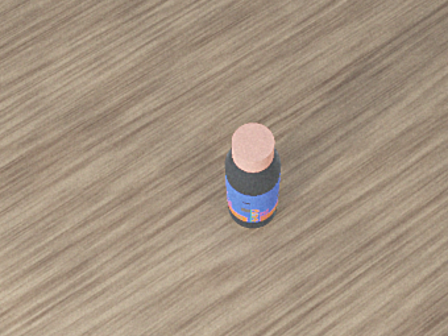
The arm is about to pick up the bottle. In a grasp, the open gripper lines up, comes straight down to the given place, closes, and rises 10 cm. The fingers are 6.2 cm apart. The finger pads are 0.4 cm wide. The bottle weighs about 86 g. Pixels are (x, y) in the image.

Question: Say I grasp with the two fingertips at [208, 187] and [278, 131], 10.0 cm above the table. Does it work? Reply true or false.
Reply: true
